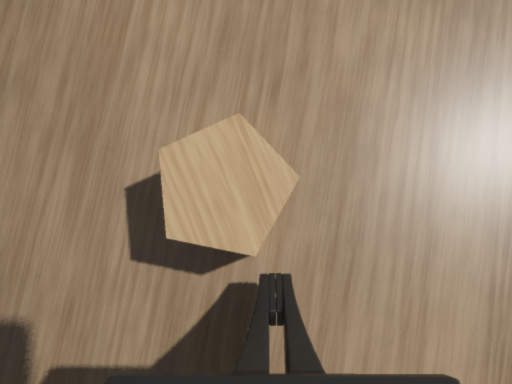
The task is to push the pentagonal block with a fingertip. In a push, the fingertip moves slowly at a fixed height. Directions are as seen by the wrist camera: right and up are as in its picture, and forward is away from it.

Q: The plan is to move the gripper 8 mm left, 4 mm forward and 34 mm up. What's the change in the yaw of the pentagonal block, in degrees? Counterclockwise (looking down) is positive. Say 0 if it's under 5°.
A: 14

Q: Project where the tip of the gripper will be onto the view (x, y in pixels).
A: [255, 195]

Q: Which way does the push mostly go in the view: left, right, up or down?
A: up

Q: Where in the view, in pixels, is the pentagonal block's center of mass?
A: [228, 192]

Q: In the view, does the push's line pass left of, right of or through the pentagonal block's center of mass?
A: Right of it

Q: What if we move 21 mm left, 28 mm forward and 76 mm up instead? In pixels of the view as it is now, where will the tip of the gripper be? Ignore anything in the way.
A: [227, 103]
